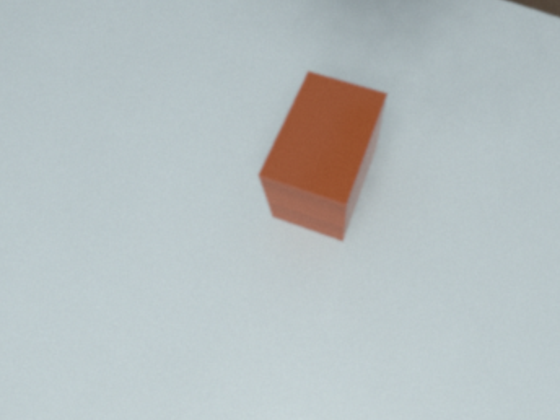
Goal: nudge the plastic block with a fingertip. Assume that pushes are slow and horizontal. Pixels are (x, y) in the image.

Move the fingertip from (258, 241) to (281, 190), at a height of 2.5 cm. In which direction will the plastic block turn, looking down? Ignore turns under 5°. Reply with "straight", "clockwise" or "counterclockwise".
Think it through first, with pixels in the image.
In the image, it goes mostly up.
The center of mass is at (326, 159).
The push's line passes left of the center of mass.
Pushing up, left of the center of mass, turns it clockwise.
Answer: clockwise
